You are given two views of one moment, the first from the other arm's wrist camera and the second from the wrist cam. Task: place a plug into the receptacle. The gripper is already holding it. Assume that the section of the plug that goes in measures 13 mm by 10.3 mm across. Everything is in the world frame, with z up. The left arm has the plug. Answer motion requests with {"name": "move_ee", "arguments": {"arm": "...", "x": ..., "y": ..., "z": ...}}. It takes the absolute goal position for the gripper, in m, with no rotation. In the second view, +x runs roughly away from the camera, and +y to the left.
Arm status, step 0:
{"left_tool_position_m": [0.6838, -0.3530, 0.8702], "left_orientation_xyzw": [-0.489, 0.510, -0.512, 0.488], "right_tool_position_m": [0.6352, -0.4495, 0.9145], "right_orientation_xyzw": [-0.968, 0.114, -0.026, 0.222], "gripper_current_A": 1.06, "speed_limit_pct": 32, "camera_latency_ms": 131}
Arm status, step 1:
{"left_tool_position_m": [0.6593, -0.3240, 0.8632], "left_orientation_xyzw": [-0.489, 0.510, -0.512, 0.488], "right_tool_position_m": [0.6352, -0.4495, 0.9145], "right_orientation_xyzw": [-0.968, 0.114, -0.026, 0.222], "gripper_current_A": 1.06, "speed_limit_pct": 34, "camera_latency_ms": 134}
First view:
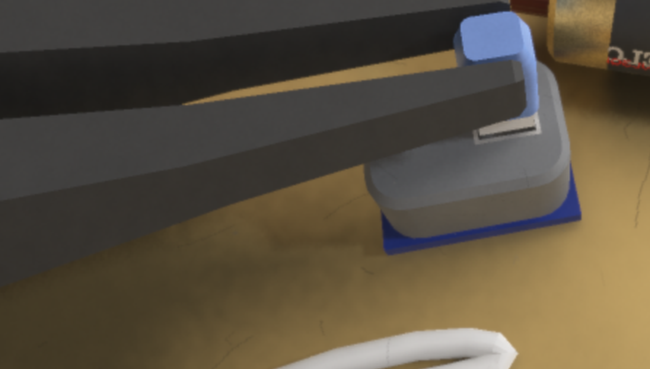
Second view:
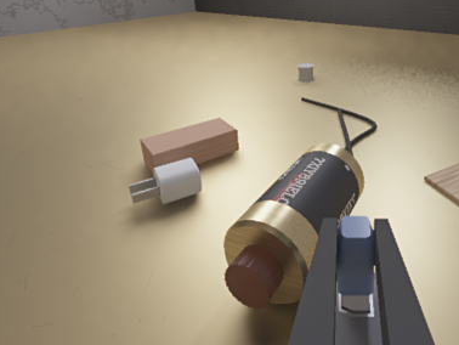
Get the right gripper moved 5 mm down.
{"name": "move_ee", "arguments": {"arm": "right", "x": 0.6352, "y": -0.4495, "z": 0.9095}}
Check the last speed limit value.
34%
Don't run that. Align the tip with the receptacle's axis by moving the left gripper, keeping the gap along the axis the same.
{"name": "move_ee", "arguments": {"arm": "left", "x": 0.6592, "y": -0.3242, "z": 0.8632}}
